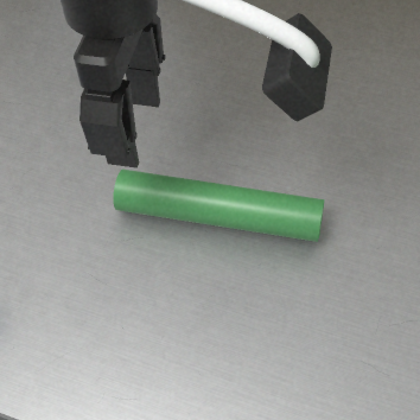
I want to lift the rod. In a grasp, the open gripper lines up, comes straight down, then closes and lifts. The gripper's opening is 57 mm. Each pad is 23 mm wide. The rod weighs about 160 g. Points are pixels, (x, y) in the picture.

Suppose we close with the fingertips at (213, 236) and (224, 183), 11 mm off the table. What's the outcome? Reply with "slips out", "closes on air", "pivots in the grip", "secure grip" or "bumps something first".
secure grip
